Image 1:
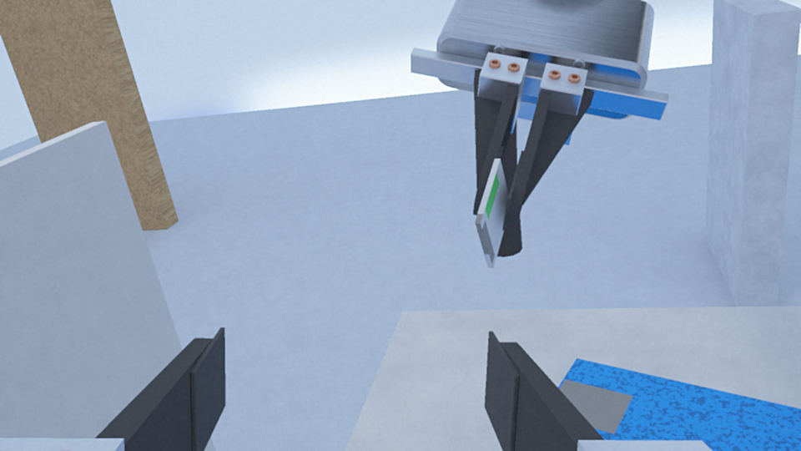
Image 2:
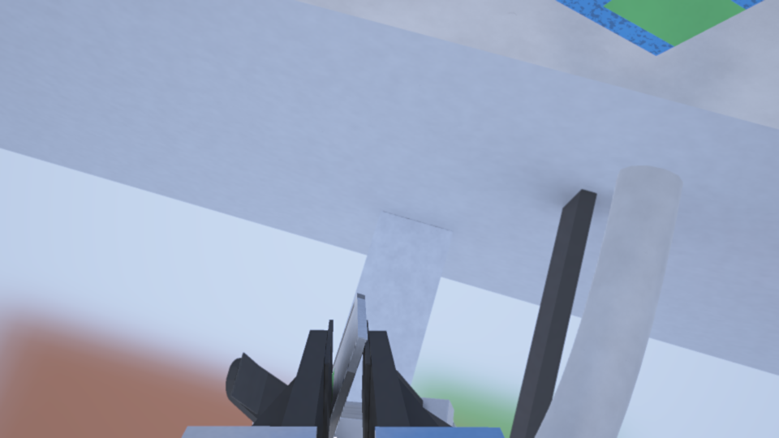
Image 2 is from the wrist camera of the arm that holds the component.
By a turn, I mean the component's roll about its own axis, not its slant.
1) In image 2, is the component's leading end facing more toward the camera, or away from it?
away
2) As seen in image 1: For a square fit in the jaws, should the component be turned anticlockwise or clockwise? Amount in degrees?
clockwise, 17 degrees
